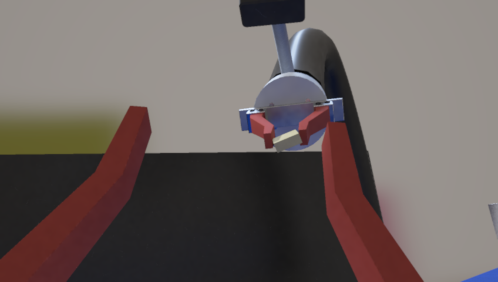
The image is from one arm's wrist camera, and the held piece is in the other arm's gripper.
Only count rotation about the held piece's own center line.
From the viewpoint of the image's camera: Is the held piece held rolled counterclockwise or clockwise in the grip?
Counterclockwise
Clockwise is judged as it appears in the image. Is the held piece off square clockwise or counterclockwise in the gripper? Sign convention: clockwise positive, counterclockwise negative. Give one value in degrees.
-16
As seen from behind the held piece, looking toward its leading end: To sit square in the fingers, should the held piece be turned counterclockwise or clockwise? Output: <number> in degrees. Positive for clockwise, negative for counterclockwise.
-16
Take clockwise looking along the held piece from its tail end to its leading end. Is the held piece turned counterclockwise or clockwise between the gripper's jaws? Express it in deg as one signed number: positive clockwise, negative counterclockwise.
16
